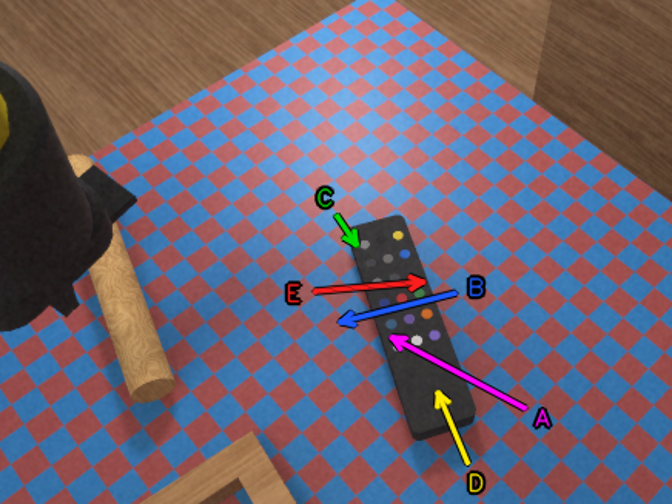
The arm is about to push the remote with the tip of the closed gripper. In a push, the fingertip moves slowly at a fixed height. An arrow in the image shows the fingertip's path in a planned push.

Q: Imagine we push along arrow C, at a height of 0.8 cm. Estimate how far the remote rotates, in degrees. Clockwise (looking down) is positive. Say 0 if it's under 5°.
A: 0
